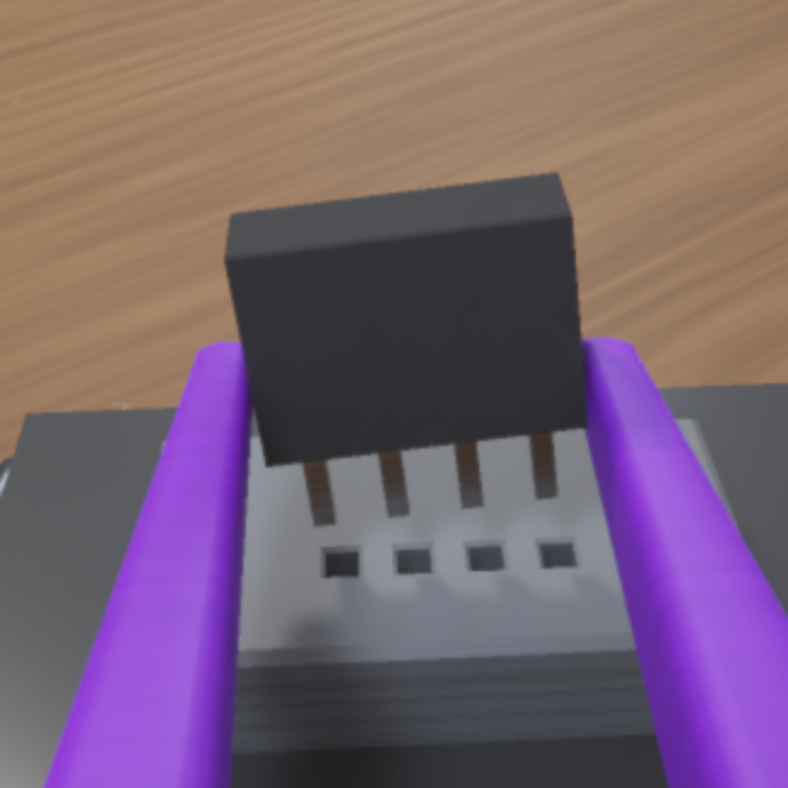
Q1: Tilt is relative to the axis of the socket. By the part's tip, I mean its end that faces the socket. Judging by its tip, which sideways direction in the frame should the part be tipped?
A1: Left
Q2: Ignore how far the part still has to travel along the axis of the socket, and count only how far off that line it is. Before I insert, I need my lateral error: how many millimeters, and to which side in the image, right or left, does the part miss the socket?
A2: 1.7 mm, left
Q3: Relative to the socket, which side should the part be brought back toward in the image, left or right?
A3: Right
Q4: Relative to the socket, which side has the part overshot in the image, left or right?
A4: Left
